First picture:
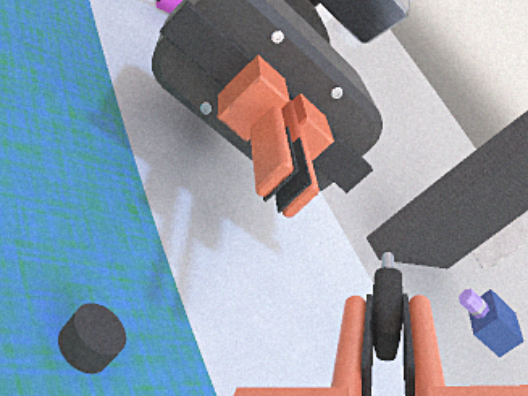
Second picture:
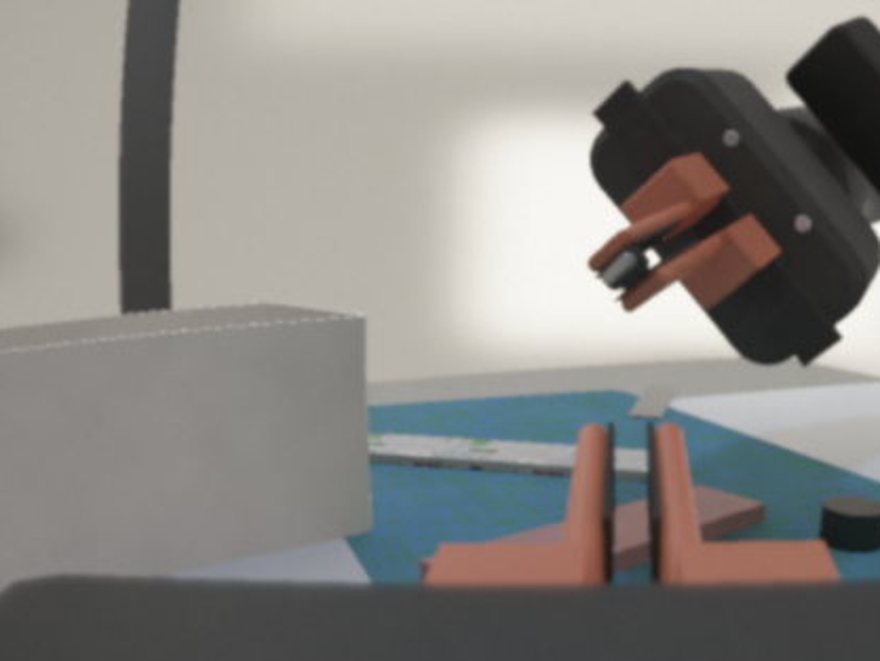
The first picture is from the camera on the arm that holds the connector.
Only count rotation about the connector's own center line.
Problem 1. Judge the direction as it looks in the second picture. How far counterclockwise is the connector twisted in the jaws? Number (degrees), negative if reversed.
+5
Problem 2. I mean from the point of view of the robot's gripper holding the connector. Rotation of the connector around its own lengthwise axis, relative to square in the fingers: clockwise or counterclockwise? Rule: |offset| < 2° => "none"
Clockwise
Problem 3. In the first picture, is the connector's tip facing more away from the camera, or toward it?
Away
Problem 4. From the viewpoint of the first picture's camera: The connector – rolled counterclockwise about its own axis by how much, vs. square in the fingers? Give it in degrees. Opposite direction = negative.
-5
